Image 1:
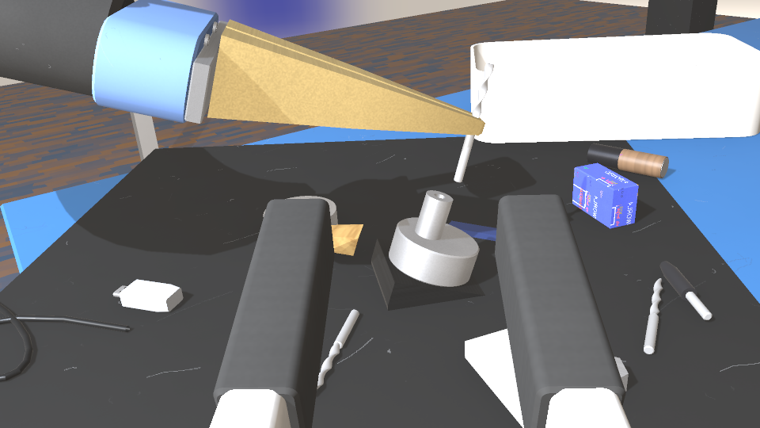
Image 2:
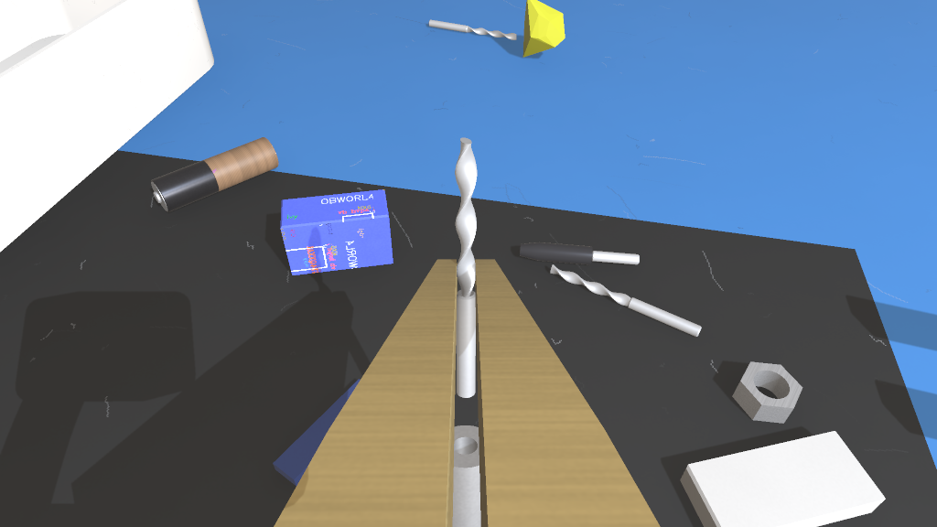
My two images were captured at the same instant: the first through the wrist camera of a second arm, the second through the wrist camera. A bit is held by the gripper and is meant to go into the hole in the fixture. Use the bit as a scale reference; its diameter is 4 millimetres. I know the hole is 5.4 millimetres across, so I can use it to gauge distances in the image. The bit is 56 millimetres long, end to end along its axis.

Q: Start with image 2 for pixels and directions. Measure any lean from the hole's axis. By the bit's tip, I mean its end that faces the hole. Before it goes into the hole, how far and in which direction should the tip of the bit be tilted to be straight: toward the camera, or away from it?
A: 2° toward the camera
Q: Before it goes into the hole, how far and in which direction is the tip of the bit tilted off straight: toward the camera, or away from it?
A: 2° away from the camera
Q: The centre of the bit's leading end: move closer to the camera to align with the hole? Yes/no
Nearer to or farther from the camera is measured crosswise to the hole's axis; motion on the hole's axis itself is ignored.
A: Yes
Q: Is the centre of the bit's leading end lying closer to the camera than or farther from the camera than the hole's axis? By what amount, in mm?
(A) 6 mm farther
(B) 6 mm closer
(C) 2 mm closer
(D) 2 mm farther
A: A
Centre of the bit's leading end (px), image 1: [457, 181]
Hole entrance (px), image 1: [439, 196]
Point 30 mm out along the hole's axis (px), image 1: [458, 137]
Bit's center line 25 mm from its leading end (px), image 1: [471, 131]
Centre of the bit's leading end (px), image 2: [466, 393]
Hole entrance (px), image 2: [465, 445]
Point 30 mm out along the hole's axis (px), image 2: [464, 325]
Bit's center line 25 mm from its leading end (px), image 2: [465, 294]
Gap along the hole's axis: 9 mm
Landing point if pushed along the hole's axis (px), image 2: [466, 426]
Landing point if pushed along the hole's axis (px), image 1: [452, 198]
